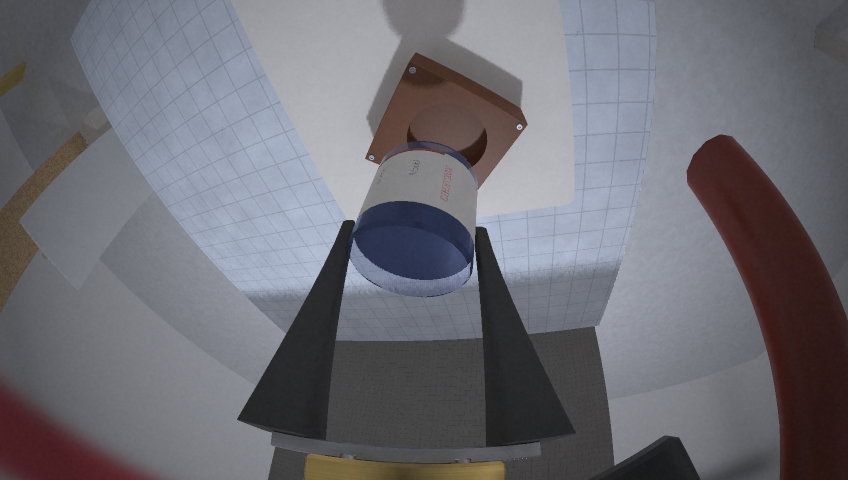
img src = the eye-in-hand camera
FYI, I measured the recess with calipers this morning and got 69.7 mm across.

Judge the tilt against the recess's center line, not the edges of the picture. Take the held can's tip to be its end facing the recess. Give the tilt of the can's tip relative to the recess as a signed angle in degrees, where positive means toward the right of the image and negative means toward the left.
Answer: +2°
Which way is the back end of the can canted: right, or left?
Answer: It's canted left.
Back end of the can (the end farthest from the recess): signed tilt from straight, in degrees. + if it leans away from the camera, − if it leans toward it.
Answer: 5°
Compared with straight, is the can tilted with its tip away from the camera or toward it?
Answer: It's tilted with its tip toward the camera.
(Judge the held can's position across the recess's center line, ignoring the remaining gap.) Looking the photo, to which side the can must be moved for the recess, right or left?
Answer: Right
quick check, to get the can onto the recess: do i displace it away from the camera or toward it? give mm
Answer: away from the camera, 14.2 mm
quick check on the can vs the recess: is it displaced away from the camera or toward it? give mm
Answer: toward the camera, 14.2 mm
